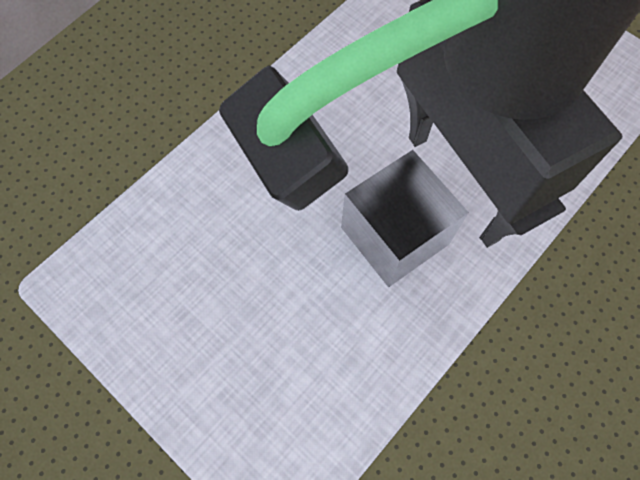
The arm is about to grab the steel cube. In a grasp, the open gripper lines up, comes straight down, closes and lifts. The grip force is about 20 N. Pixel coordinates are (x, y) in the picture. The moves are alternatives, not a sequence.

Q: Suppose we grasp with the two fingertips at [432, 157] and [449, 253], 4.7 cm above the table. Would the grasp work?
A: No

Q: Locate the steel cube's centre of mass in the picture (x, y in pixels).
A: [400, 220]

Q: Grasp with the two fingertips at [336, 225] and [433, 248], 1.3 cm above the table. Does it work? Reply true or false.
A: false
